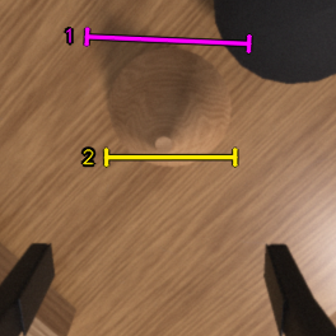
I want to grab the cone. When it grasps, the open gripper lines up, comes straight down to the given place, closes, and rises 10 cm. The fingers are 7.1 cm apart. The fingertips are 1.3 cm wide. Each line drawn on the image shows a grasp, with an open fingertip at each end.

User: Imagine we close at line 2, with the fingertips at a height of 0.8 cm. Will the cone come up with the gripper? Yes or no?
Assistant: No
